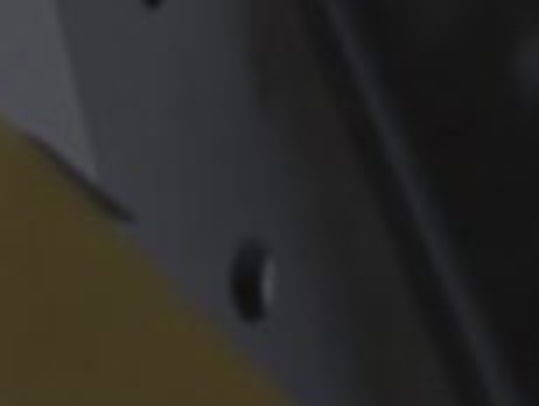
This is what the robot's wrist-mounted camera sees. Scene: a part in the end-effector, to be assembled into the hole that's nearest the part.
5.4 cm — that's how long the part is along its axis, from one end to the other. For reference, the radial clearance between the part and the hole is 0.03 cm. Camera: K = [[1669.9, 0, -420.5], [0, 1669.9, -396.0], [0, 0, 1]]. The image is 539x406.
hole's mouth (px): (251, 279)
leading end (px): (133, 223)
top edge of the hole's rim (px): (253, 236)
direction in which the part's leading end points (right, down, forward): [0.91, 0.40, -0.13]
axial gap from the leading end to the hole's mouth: 7.7 mm
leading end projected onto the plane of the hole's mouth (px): (266, 248)
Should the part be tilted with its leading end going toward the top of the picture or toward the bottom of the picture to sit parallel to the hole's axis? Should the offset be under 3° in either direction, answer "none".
up
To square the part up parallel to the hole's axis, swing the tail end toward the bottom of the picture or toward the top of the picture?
down
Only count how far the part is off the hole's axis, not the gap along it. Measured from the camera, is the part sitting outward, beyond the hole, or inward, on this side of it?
Inward
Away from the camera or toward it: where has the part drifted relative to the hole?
Toward it
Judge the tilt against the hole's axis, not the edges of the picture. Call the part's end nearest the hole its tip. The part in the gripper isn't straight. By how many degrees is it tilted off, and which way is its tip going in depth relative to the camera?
8°, tip toward the camera
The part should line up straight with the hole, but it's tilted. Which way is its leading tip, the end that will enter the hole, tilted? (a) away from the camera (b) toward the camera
b
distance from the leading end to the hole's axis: 2.2 mm
